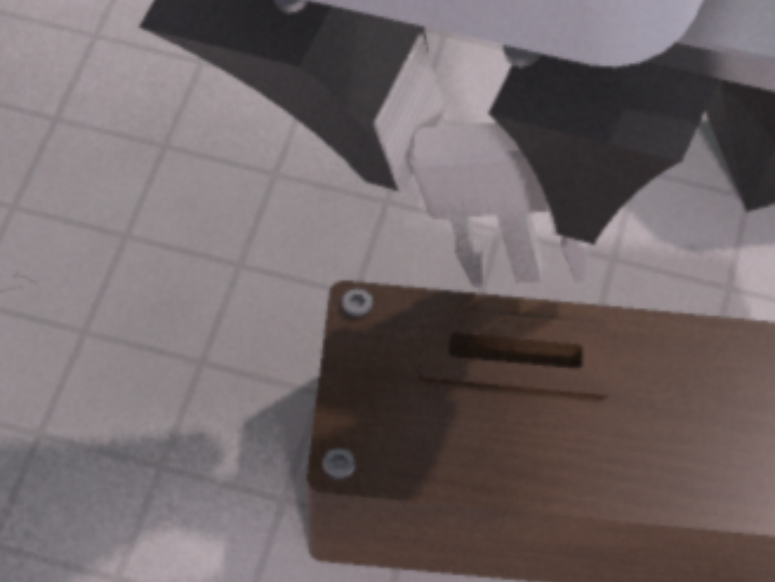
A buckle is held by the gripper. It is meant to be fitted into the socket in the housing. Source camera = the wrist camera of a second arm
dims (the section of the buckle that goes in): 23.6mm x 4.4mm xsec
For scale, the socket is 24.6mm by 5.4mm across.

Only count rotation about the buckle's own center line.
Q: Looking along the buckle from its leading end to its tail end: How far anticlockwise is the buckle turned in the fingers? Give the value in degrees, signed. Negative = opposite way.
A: -21
